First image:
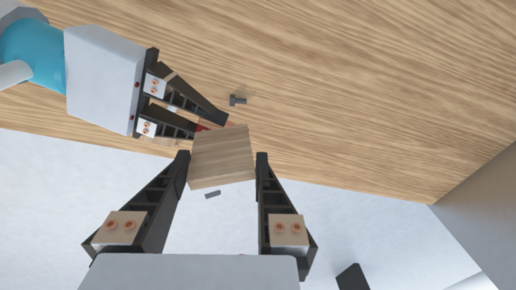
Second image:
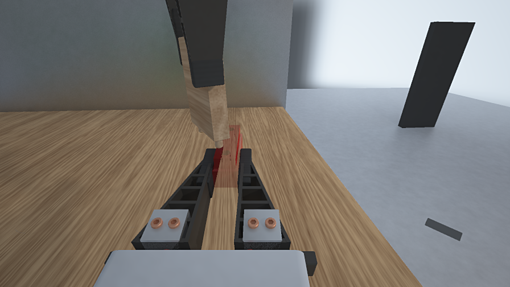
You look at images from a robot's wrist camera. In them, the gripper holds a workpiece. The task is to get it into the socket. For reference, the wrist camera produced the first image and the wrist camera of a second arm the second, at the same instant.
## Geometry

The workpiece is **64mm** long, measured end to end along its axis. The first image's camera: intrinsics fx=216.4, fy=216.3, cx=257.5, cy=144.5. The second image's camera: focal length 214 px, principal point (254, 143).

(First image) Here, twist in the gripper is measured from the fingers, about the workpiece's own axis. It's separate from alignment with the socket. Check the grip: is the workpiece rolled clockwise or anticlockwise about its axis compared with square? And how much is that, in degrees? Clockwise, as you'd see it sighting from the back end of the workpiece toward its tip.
9.3 deg anticlockwise
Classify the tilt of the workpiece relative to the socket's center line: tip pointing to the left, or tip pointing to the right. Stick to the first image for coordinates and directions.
Left
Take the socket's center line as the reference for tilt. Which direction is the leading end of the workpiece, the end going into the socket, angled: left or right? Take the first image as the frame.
left
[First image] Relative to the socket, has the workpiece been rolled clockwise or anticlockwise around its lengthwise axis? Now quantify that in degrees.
31.9 deg anticlockwise
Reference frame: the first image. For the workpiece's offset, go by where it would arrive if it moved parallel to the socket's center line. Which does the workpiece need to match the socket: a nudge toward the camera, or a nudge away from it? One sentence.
It needs a nudge away from the camera.
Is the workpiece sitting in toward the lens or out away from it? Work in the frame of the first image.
in
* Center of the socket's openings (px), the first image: (220, 138)
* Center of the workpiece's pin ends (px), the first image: (222, 128)
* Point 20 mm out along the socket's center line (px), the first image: (217, 151)
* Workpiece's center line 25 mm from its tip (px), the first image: (222, 144)
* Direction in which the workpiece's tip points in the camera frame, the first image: [-0.13, -0.59, 0.79]
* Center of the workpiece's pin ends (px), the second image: (210, 138)
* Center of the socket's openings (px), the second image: (228, 139)
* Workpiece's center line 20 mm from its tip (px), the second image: (206, 110)
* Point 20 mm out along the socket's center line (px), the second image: (226, 113)
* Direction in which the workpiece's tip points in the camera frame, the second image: [0.03, 0.91, 0.42]
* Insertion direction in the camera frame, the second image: [0.00, 0.85, 0.52]
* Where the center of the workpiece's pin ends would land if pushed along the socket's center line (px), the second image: (210, 141)
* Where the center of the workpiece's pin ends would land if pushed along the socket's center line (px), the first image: (222, 127)
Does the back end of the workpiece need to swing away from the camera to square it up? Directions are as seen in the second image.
No
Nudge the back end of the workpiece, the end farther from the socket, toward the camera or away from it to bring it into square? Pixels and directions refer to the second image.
Toward the camera
